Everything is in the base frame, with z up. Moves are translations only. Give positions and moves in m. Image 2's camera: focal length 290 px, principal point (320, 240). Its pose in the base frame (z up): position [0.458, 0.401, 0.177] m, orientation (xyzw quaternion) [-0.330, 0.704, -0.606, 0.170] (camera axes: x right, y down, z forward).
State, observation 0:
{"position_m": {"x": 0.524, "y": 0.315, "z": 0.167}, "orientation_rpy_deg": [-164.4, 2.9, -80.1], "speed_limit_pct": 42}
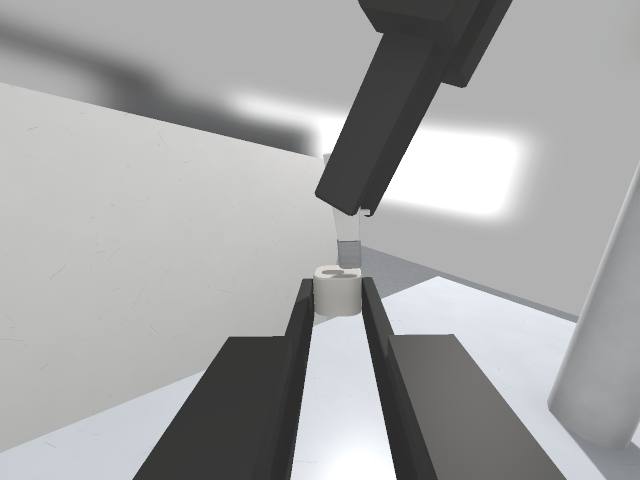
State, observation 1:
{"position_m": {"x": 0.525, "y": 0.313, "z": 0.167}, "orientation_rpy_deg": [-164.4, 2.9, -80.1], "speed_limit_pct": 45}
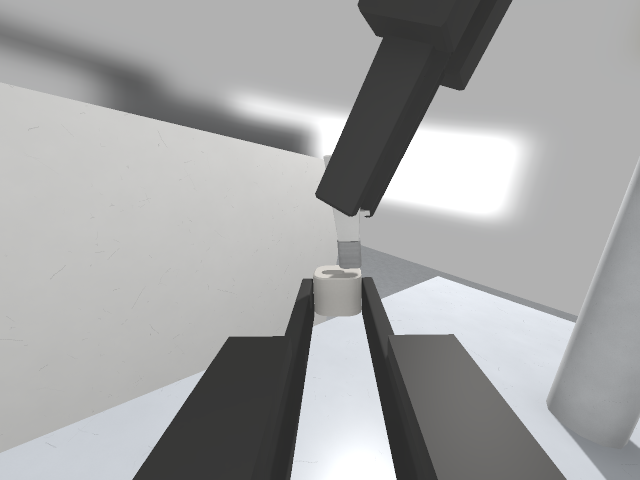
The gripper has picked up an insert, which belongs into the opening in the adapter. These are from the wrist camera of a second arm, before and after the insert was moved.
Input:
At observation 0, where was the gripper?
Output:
{"x": 0.524, "y": 0.315, "z": 0.167}
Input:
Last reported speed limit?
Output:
45%
